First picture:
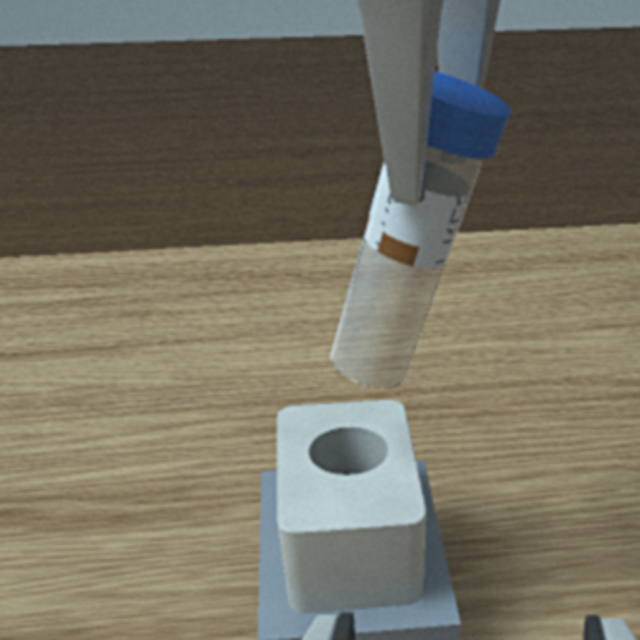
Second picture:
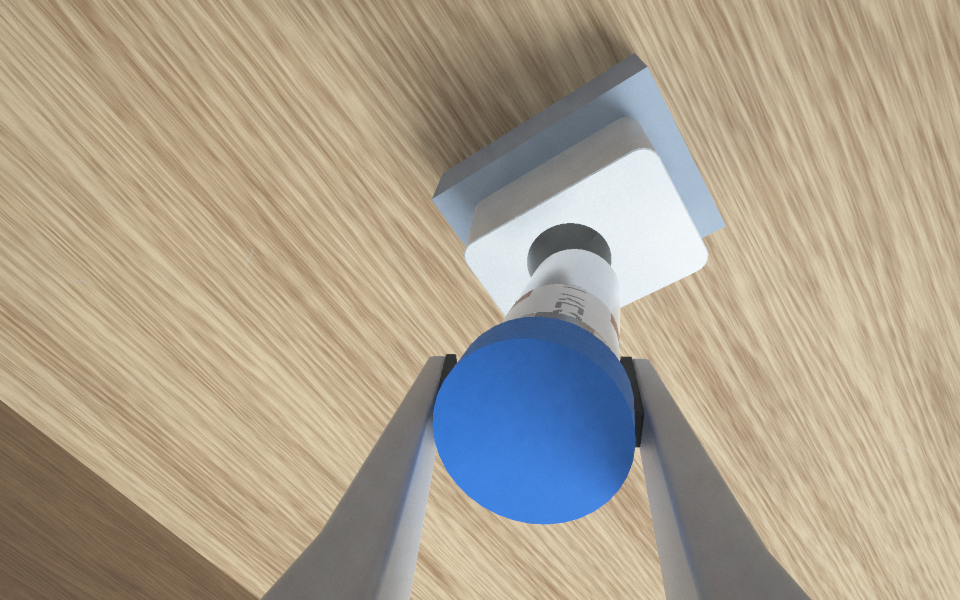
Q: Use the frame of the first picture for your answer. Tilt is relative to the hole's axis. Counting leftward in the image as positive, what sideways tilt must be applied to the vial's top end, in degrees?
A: 17°

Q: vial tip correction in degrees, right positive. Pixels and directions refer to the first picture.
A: 17

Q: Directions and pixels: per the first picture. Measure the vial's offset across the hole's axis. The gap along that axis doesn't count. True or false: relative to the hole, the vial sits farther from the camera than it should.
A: False

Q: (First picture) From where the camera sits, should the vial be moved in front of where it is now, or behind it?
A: behind

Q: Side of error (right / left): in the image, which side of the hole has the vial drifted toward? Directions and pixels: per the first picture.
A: Right
